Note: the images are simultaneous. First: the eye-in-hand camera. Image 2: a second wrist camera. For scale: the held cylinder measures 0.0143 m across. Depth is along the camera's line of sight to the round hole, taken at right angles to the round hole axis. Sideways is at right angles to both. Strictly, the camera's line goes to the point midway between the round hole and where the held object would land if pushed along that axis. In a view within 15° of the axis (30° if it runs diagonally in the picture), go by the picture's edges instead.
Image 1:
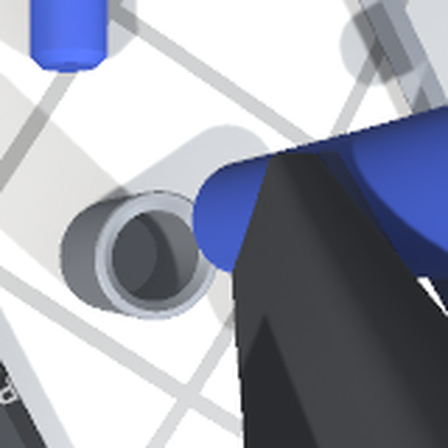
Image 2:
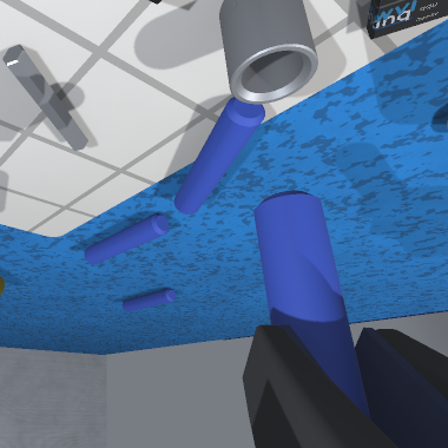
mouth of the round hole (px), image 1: (158, 255)
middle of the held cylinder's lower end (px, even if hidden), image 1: (238, 218)
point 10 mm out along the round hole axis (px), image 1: (179, 256)
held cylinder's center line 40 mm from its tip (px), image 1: (403, 199)
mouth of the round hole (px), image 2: (272, 77)
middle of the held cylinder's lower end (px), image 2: (284, 200)
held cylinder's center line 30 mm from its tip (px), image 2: (308, 327)
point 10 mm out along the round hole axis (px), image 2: (278, 108)
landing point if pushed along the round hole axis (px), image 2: (264, 91)
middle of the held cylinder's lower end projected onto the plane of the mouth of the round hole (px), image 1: (158, 225)
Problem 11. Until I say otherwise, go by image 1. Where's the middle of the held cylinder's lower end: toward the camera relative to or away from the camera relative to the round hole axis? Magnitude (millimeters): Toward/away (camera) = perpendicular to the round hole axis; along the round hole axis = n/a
0.0 mm
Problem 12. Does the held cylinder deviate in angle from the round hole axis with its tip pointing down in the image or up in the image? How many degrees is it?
0 deg
